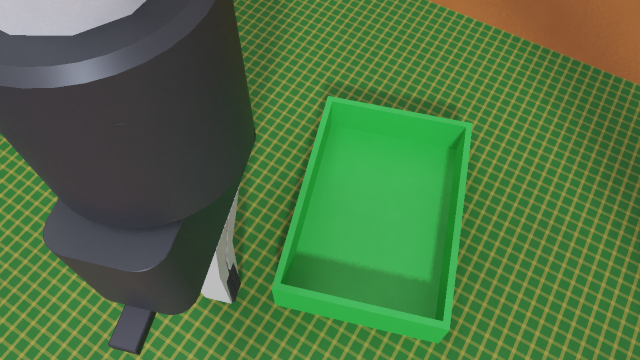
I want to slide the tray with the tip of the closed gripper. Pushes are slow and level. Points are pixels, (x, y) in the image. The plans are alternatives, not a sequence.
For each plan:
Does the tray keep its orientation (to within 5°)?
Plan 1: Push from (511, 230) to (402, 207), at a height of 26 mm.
Yes
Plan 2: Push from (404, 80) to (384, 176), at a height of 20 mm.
Yes
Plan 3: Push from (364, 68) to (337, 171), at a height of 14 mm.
No
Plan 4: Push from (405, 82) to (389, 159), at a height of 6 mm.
Yes
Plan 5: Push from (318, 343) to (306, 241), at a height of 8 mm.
No
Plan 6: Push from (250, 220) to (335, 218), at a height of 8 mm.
Yes
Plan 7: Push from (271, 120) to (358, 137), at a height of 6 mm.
No
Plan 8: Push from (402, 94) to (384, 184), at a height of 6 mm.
Yes
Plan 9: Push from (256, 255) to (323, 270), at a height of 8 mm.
No
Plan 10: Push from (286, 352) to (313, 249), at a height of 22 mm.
No
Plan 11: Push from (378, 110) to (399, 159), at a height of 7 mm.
No
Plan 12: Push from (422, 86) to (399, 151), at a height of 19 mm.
Yes
